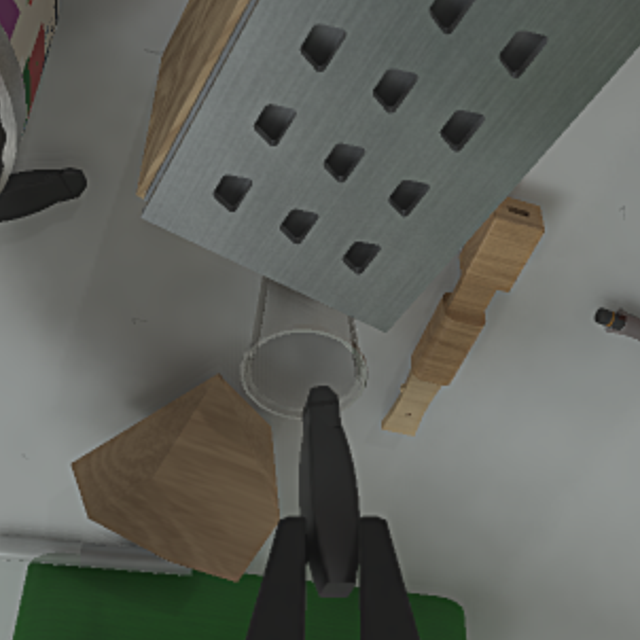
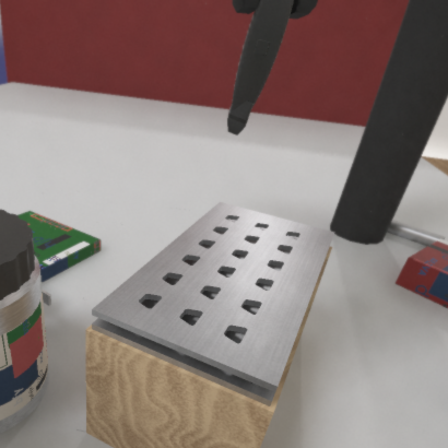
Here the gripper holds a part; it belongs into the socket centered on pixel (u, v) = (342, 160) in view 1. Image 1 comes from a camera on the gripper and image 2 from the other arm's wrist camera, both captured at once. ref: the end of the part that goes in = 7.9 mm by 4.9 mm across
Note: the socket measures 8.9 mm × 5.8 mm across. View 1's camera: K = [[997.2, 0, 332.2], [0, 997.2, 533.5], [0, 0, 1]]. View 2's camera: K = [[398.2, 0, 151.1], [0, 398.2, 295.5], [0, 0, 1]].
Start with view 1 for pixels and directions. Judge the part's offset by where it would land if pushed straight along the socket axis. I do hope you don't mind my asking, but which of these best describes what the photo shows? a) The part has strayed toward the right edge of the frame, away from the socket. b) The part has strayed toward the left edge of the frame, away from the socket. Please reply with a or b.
b
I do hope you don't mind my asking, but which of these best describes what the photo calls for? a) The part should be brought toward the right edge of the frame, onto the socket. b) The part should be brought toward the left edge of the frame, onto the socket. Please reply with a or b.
a
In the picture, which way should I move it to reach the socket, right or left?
right
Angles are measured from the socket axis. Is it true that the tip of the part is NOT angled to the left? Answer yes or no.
no
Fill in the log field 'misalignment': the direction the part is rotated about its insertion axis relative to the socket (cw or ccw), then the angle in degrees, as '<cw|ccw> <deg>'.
ccw 18
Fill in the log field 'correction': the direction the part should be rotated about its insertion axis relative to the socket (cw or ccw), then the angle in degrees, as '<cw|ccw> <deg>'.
cw 18
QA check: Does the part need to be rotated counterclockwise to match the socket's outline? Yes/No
No
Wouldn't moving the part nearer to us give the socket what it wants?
Yes
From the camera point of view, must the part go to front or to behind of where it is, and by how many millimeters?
To front, 6.2 mm
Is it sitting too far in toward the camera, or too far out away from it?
Too far out away from it
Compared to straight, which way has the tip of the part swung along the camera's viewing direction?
Toward the camera
